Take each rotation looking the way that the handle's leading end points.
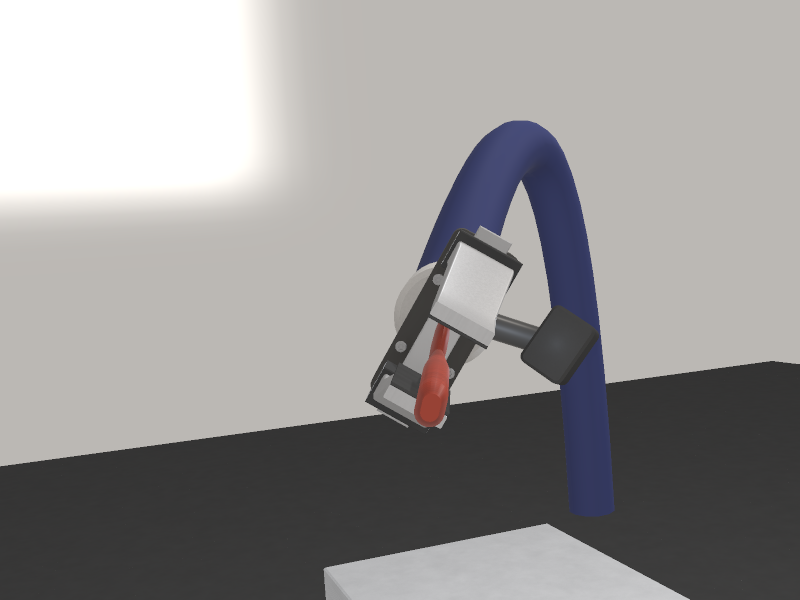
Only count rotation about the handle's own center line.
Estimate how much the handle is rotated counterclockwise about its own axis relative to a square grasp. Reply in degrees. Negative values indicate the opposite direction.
-16
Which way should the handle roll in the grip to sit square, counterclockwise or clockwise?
Counterclockwise
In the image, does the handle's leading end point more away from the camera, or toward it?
Toward
